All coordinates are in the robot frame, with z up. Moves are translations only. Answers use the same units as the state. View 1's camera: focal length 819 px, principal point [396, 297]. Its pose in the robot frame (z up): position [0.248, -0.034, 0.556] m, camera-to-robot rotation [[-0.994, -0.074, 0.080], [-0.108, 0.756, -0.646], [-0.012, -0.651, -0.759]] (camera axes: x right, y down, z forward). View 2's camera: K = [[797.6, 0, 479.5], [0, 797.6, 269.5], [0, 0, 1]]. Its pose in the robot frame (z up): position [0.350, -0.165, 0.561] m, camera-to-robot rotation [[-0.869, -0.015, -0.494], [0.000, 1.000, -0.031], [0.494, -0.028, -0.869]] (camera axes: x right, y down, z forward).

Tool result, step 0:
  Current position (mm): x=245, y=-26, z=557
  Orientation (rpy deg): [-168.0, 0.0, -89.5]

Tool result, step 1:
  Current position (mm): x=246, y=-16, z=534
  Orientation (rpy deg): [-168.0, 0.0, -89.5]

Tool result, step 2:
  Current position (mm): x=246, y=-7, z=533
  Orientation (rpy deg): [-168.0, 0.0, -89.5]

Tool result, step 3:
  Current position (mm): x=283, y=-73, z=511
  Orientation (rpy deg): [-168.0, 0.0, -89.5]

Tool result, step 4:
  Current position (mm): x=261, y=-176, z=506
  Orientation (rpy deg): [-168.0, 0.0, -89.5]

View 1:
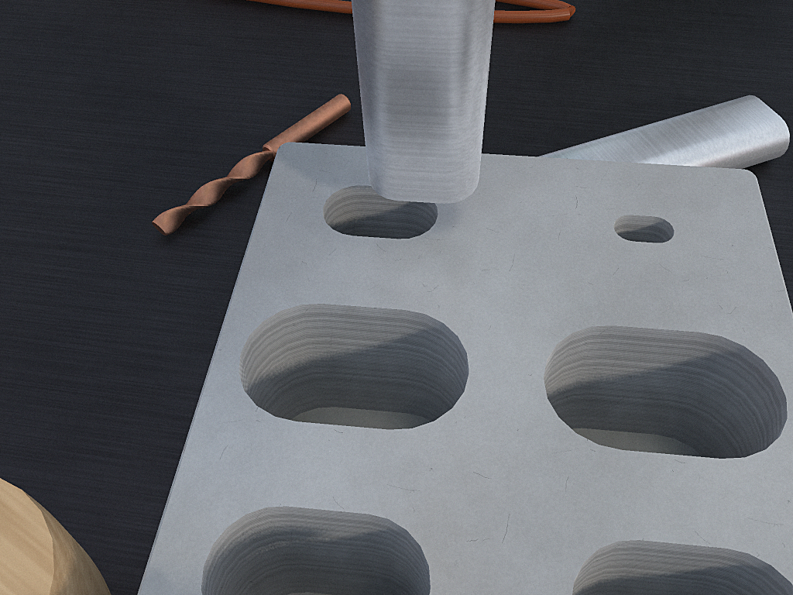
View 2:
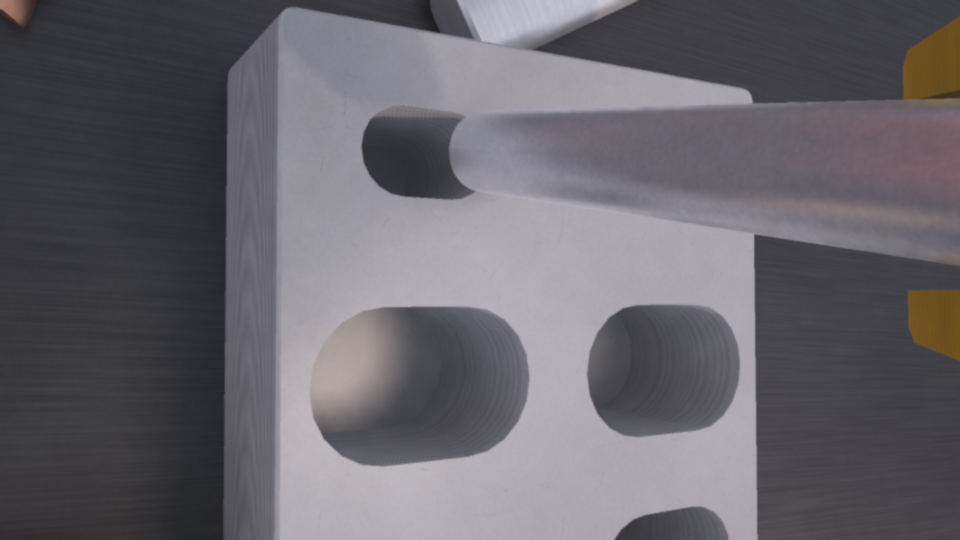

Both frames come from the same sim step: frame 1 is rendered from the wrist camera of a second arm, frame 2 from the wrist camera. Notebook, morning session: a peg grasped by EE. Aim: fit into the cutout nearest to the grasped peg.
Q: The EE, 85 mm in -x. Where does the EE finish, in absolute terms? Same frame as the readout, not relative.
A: x=176, y=-176, z=506
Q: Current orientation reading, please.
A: [-168.0, 0.0, -89.5]
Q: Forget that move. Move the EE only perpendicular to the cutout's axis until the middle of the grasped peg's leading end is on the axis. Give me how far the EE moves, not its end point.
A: x=12, y=-1, z=0
